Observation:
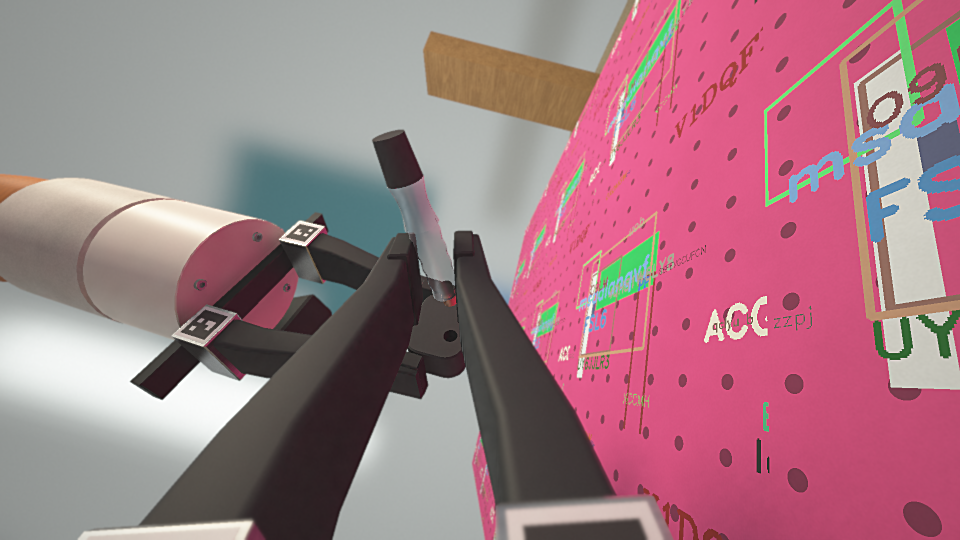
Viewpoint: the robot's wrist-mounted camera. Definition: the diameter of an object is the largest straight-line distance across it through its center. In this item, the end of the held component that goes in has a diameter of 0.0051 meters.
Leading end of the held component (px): (451, 302)
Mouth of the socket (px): (450, 335)
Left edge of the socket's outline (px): (443, 336)
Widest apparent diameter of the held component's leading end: 14 px
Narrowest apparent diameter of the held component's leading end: 9 px
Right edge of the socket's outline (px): (457, 334)
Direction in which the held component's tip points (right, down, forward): [0.23, 0.79, 0.57]
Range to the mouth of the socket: 14.1 cm
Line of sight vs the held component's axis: 51°
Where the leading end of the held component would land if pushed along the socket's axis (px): (454, 337)
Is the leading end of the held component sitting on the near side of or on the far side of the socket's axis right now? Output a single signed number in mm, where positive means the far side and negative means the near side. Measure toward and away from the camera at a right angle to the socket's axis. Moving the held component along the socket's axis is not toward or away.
-1.2
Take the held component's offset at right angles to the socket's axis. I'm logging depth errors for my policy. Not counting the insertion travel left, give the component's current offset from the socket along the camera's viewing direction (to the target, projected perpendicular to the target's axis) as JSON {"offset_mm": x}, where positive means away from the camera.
{"offset_mm": -1.2}
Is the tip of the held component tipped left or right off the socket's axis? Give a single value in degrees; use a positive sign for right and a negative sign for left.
+11
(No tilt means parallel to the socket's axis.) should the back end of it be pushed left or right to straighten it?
right
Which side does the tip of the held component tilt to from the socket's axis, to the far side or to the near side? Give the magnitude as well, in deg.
Near side, 11°
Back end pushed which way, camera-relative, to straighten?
Toward the camera.
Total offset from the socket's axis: 2.1 mm
